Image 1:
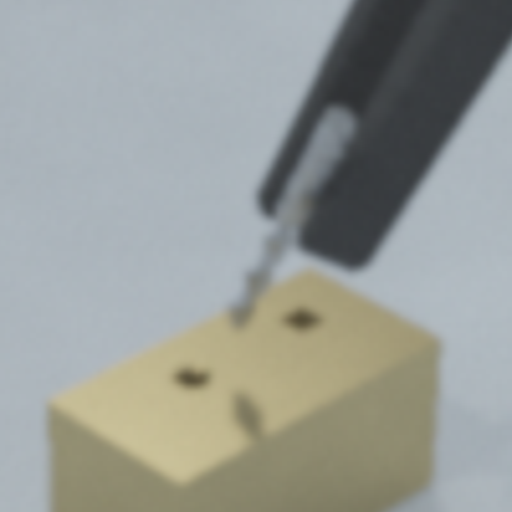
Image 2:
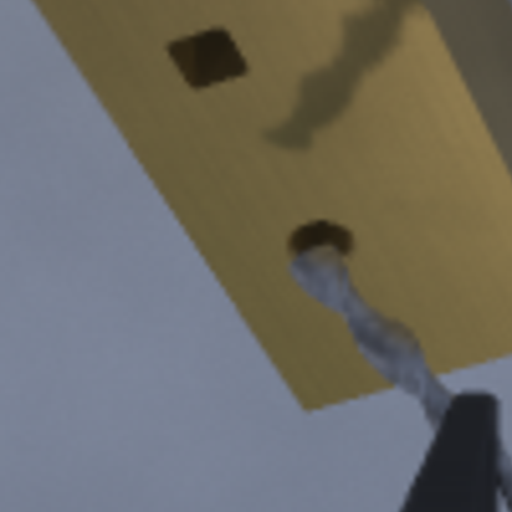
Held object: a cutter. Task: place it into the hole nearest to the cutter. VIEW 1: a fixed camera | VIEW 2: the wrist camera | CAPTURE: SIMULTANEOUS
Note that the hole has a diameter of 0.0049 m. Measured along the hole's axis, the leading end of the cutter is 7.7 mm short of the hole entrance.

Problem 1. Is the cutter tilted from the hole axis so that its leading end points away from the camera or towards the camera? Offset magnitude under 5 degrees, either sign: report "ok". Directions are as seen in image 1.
away
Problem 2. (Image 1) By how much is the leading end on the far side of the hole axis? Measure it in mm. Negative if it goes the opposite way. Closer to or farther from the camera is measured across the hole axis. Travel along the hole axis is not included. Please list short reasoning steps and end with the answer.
Image 1: leading end at (235, 319), hole at (192, 377)
Image 2: leading end at (310, 257), hole at (321, 246)
Let g be the gap along the axis, d the offset away from image 1's camera, and s the offset to the right in image 1
s ≈ 5.7 mm
In image 1 it looks 8.1 mm out along the axis: 0.83 g + 0.56 d = 8.1
In image 2 it looks -0.8 mm across the axis (right is positive): -0.94 d + 0.34 s = -0.8
Solving: g = 7.8 mm, d = 2.9 mm
=> 2.9
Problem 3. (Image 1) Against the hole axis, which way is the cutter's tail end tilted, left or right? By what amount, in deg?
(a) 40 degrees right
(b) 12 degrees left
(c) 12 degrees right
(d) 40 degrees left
c
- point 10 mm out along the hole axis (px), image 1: (193, 316)
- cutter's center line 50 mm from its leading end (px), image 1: (328, 145)
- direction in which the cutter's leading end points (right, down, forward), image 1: [-0.29, 0.43, 0.85]
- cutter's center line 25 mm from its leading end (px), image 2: (498, 466)
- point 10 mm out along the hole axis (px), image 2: (318, 336)
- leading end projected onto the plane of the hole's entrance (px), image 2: (312, 188)
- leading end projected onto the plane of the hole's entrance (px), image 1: (234, 365)
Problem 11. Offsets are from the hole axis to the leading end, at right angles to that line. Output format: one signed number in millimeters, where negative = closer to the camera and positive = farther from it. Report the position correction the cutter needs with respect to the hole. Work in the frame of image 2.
6.4
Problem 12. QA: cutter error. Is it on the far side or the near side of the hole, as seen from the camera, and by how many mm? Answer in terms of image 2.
Near side, 6.4 mm
